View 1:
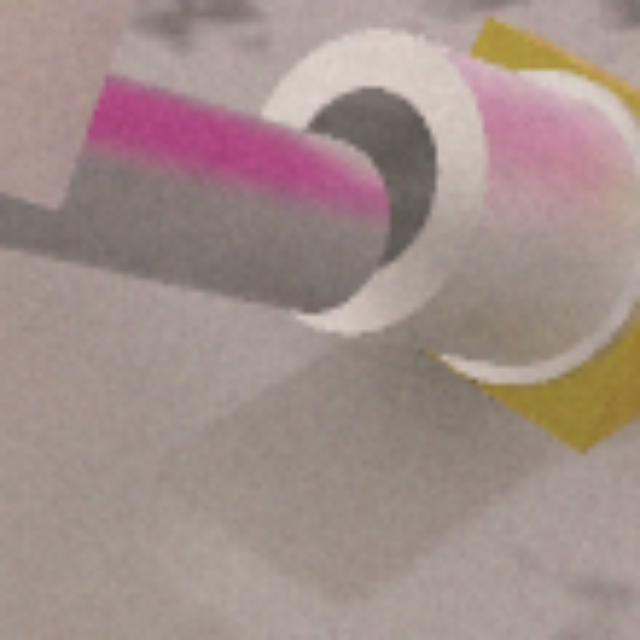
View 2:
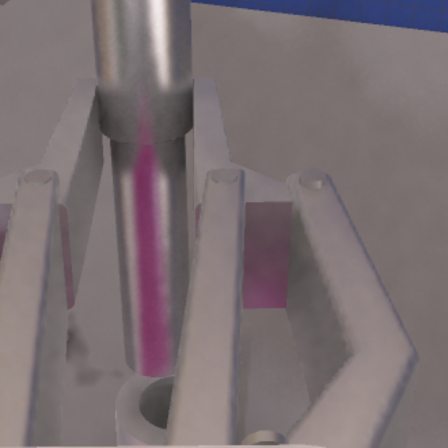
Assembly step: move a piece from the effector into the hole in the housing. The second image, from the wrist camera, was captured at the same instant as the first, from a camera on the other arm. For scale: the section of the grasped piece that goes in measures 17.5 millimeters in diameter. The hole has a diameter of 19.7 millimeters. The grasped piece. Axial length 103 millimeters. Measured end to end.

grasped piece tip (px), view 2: [158, 354]
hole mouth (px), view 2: [177, 402]
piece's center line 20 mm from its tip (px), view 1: [189, 192]
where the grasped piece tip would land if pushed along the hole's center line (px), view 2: [159, 387]
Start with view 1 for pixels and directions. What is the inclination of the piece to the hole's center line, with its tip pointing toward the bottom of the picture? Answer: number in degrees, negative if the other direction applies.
+0.2
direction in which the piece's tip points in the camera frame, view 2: [0.03, 0.93, 0.35]
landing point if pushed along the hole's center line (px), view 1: [381, 242]
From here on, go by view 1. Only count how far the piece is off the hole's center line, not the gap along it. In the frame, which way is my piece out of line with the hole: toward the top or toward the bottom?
bottom
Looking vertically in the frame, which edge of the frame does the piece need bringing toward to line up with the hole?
The top edge
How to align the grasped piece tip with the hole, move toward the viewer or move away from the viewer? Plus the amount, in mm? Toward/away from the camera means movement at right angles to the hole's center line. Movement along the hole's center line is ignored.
4.7 mm away
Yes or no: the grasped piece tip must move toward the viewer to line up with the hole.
no
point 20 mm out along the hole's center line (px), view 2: [175, 337]
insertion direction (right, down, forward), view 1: [0.55, 0.11, 0.83]
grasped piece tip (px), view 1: [317, 226]
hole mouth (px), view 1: [360, 181]
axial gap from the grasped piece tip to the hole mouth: 10.6 mm
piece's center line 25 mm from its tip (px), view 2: [154, 271]
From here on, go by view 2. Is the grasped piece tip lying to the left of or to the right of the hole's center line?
left
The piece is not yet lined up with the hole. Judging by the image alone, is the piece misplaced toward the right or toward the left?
Toward the left
